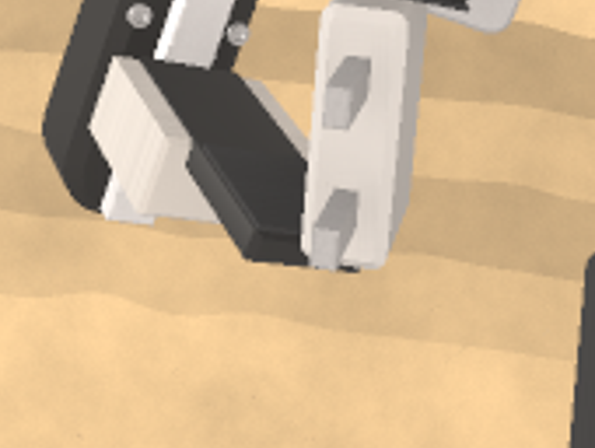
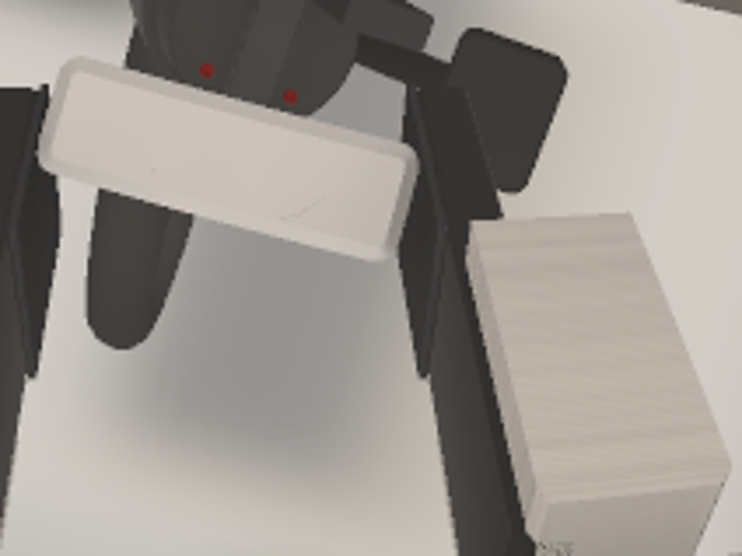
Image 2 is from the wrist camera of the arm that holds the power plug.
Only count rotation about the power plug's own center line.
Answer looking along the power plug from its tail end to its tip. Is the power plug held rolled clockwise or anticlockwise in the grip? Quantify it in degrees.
Clockwise, 15.4 degrees
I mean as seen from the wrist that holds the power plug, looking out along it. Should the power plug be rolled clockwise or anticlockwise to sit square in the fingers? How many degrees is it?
Anticlockwise, 15.4 degrees
